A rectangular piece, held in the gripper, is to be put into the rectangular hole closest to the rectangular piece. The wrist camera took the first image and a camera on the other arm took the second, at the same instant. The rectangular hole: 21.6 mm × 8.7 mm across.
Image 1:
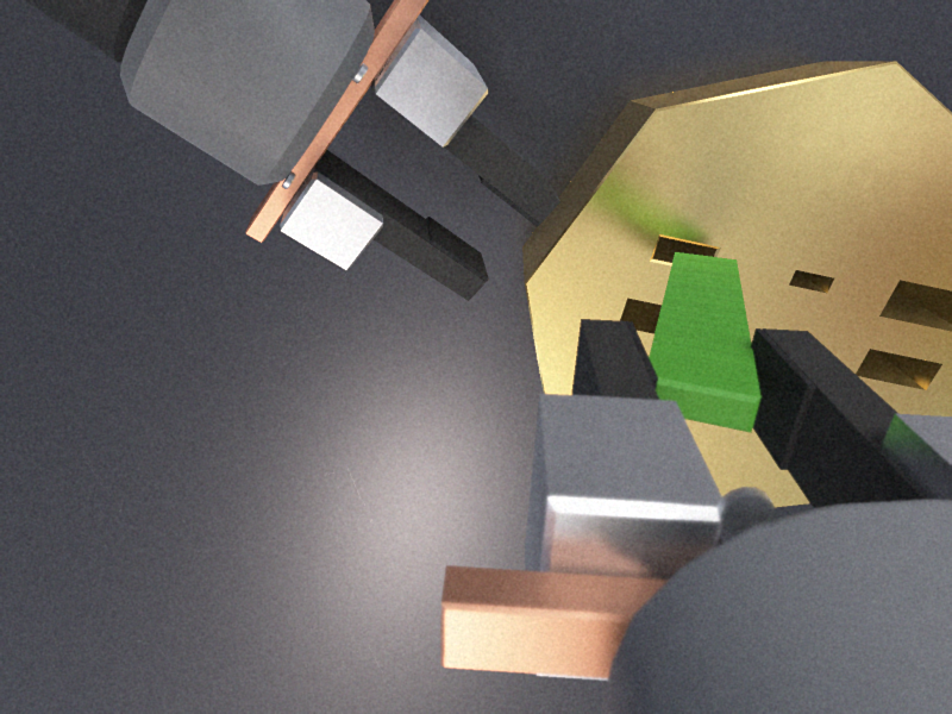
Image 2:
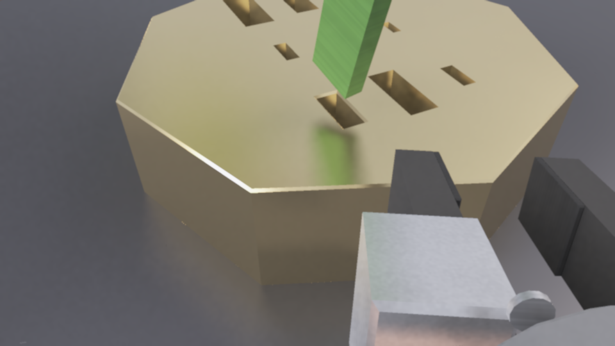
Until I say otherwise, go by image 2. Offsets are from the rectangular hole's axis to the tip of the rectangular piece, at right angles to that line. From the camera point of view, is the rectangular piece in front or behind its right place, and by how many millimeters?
Behind, 2.9 mm

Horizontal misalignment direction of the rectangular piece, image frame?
left

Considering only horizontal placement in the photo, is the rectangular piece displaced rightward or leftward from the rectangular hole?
It's displaced leftward.

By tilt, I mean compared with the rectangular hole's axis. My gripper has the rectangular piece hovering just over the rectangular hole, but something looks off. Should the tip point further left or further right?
Further right.

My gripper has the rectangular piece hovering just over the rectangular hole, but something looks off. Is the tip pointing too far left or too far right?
Too far left.

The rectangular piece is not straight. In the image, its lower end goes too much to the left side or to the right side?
left

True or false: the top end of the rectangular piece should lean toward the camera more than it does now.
False

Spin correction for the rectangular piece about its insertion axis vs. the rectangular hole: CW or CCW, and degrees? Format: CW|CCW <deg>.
CW 9
